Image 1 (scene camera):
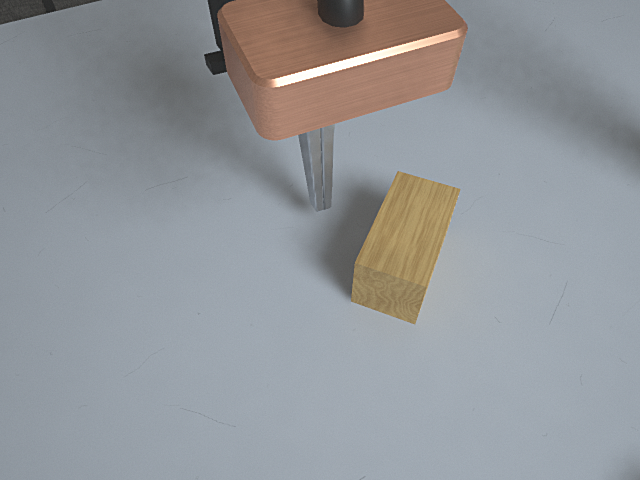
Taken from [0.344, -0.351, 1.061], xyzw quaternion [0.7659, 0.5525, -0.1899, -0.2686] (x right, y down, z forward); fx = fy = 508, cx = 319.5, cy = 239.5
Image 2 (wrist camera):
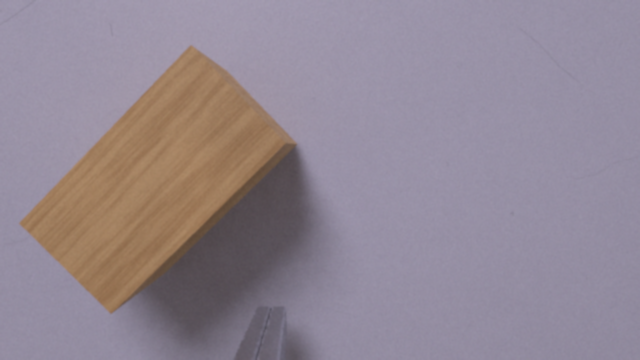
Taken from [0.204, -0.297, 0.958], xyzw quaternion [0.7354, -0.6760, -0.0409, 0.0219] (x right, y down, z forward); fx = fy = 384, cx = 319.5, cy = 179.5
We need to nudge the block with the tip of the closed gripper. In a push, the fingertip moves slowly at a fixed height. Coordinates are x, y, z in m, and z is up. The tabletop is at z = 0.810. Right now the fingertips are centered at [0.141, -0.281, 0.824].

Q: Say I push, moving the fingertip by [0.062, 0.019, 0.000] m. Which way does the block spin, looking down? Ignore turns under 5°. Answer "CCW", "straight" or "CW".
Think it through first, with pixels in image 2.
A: The push goes from [272, 317] to [230, 142].
In image 2, it goes mostly up.
The center of mass is at [176, 178]. Projected to the push's height, it's at [181, 177].
The push's line passes right of the center of mass.
Pushing up, right of the center of mass, turns it counterclockwise.
Answer: CCW

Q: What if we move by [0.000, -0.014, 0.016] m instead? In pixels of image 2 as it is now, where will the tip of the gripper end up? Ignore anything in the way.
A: [309, 343]
